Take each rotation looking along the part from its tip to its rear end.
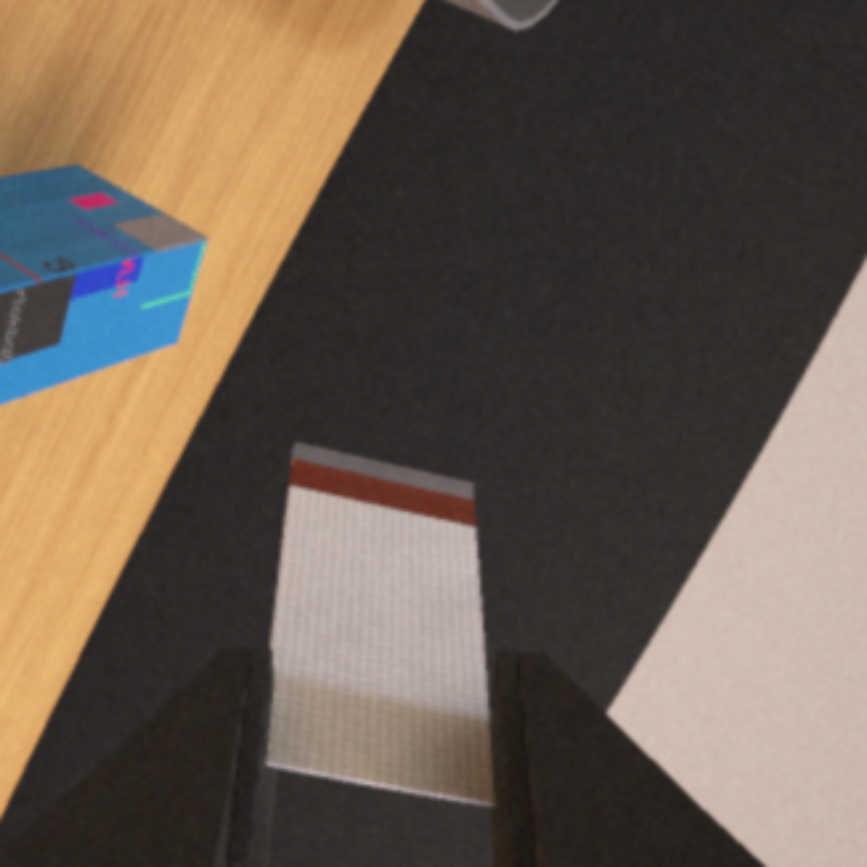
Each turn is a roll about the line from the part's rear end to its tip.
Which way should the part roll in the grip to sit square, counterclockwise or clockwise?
Clockwise
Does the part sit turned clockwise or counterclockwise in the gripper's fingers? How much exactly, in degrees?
Counterclockwise, 15°
